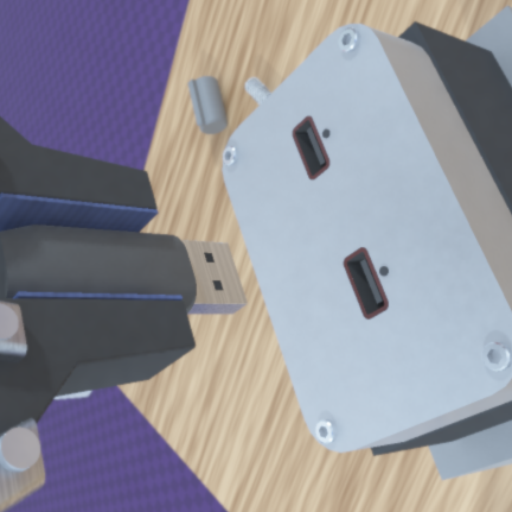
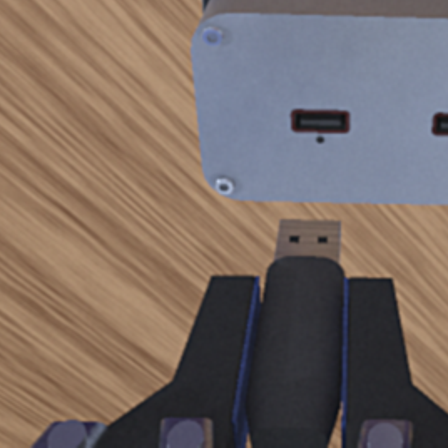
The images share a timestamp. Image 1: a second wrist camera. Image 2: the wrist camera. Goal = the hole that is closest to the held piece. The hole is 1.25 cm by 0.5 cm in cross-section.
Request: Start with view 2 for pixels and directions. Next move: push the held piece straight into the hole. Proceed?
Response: Yes. It's lined up and straight, so slide it straight in.
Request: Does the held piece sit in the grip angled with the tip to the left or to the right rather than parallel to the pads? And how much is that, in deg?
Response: 1° right
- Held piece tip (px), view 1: (231, 278)
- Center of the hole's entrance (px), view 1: (365, 283)
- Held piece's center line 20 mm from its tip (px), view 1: (136, 275)
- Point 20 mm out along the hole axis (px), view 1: (297, 280)
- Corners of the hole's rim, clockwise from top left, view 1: (346, 262), (363, 250), (385, 305), (367, 315)
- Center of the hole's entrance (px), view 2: (320, 121)
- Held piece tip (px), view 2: (310, 227)
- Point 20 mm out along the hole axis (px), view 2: (315, 173)
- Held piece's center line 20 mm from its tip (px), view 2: (302, 309)
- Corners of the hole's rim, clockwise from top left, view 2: (294, 112), (346, 113), (346, 130), (294, 129)
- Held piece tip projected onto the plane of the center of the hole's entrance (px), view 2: (320, 121)
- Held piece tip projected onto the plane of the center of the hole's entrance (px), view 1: (365, 283)
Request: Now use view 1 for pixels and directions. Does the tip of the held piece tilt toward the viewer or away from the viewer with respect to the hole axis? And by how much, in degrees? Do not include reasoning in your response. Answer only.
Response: 0°
